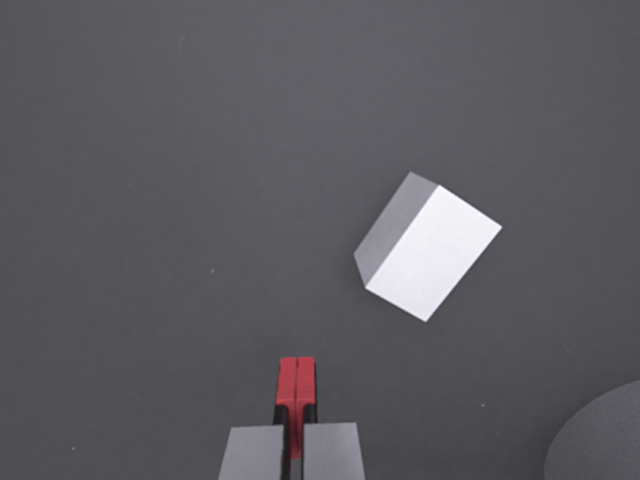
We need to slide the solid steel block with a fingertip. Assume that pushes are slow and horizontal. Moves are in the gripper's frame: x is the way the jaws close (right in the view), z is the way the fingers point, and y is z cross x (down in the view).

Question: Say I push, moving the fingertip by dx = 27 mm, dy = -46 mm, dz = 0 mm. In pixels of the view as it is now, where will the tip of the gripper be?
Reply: [370, 274]

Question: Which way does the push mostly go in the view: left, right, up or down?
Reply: up

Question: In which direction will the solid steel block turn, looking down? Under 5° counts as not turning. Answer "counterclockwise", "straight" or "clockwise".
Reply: clockwise

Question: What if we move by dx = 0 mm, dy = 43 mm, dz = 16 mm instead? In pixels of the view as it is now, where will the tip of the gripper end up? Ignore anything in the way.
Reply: [303, 434]

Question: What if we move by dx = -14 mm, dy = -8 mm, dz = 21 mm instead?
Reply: [267, 336]
